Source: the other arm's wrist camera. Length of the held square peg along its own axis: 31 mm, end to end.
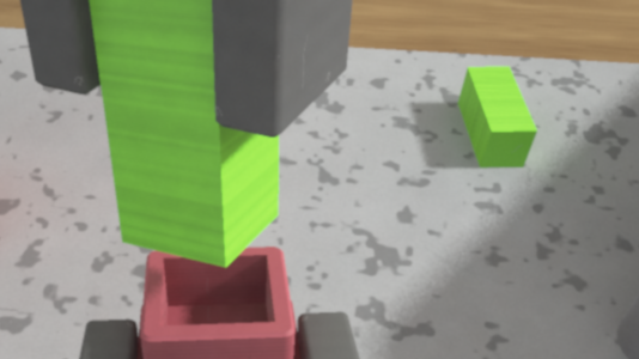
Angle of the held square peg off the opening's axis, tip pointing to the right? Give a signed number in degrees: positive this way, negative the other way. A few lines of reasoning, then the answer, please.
Tip at (202, 228)
20 mm back along its center line: (189, 34)
If it were straight, that would be at (193, 41)
The difference has a component of 3.8 px to the left
At about 10.97 px/mm, that's 3.8 / 10.97 = 0.3 mm
Its rear end leans asin(0.3 / 20) = 1° that way, so its tip points to the right
=> +1
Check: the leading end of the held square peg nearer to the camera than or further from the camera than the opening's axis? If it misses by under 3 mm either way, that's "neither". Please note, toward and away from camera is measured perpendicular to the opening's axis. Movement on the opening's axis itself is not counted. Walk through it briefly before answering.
Tip at (202, 228), opening at (216, 288)
Gap along the axis ≈ 8.9 mm
Pushed straight in, it lands at (205, 292)
Its miss has a component of 4.1 px nearer to the camera
Scale that way ≈ 5.33 px/mm
Offset = 4.1 / 5.33 = 0.8 mm
=> neither
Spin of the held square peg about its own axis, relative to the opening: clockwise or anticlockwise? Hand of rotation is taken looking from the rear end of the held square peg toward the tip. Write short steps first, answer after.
Across its tip, its midline runs from (153, 217) to (253, 239)
Matched to the opening, that would run from (144, 230) to (259, 225)
So it's rolled about 30° clockwise
=> clockwise
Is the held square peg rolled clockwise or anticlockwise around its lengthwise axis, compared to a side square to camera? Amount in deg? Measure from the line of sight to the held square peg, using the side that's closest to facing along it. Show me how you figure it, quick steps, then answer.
Across its tip, its midline runs from (153, 217) to (253, 239)
Square to the camera, that would run from (144, 231) to (259, 224)
So it's rolled about 31° clockwise
=> 31 degrees clockwise
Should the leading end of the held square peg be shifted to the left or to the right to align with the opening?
right
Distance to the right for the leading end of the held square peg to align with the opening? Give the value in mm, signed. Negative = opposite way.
+1.3
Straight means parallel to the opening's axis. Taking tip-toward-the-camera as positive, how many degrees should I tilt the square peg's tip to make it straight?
-6 degrees
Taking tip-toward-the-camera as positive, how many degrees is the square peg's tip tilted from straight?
6 degrees
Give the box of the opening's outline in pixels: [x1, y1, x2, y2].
[159, 254, 275, 325]
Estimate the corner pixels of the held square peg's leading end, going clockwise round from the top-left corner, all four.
(122, 242), (182, 195), (278, 214), (225, 267)
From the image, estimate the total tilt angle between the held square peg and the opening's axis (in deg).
6
